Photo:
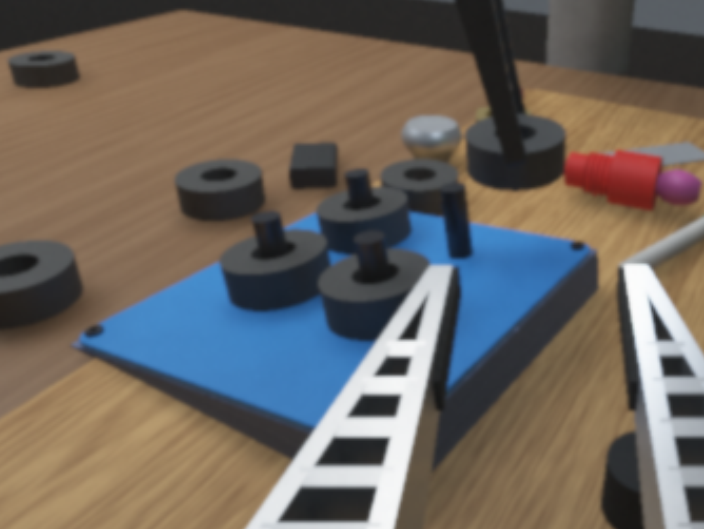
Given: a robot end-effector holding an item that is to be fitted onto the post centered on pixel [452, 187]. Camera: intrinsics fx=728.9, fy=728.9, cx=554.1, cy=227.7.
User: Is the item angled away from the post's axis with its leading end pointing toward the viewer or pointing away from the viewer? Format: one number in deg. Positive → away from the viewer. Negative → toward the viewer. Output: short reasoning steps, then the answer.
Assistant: If it were straight, the item would be seen about 70° from end-on
It's seen about 65° from end-on
Its back end leans 70 - 65 = 5° toward the viewer, so its leading end points away from the viewer
So: 5
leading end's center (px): (516,169)
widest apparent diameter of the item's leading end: 98 px
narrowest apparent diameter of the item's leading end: 42 px
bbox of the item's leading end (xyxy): [467, 149, 565, 191]
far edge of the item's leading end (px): (512,149)
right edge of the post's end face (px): (465,185)
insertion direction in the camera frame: [0.05, 0.91, 0.41]
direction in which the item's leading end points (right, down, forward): [0.00, 0.87, 0.50]
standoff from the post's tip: 5.0 mm
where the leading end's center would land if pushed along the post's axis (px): (517,181)
